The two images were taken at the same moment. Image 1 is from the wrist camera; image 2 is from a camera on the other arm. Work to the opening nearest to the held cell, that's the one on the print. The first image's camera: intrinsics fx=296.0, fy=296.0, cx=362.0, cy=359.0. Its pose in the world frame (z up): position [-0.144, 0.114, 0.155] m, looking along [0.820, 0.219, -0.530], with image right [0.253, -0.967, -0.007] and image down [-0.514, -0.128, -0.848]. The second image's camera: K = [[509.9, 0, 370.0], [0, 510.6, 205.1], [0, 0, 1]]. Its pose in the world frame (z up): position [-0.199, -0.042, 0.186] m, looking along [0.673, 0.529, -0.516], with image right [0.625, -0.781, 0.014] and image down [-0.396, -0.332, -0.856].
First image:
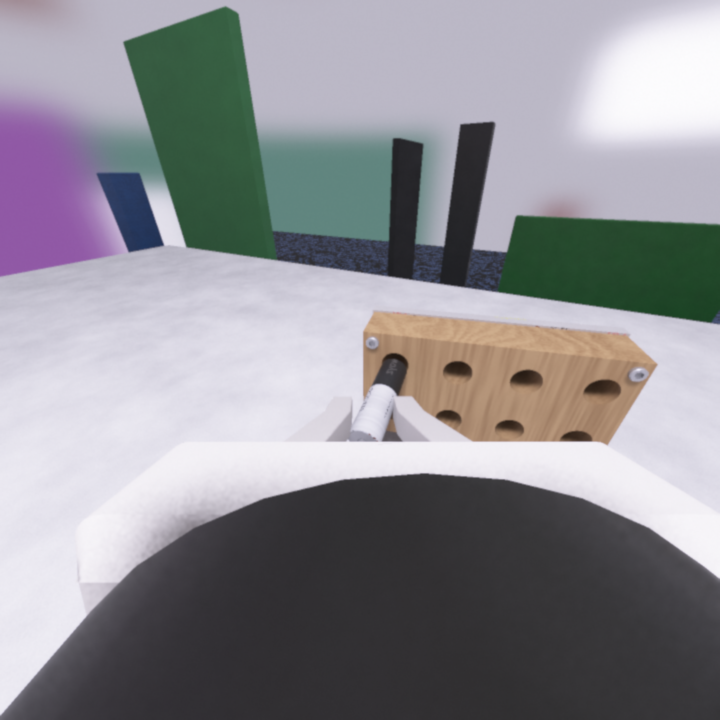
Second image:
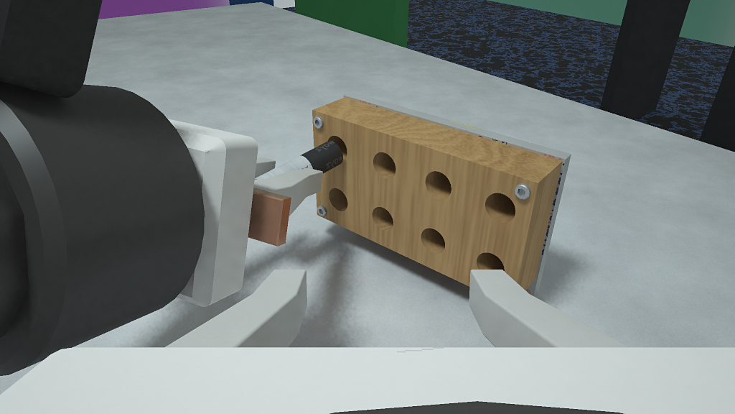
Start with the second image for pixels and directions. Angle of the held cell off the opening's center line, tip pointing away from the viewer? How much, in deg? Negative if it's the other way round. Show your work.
If it were straight, the held cell would be seen about 48° from end-on
It's seen about 56° from end-on
Its back end leans 56 - 48 = 8° away from the viewer, so its tip points toward the viewer
So: -8
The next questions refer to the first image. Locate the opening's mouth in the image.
[395, 364]
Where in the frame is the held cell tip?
[394, 369]
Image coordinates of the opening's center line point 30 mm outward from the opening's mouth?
[384, 399]
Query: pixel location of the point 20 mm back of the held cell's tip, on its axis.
[383, 393]
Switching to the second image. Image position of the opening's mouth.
[337, 148]
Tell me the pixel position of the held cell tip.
[334, 152]
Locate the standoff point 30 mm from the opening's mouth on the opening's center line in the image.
[297, 167]
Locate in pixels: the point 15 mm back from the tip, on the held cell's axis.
[314, 163]
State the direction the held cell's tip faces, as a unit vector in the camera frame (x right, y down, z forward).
[0.69, -0.45, 0.56]
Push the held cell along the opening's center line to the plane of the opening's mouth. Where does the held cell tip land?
[337, 151]
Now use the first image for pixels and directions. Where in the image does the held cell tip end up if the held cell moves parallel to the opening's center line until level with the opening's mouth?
[394, 367]
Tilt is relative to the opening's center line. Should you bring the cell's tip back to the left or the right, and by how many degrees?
The left, 4°
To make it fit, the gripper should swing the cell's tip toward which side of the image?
Left
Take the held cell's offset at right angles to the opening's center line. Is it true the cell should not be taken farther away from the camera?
Yes
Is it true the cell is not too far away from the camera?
No
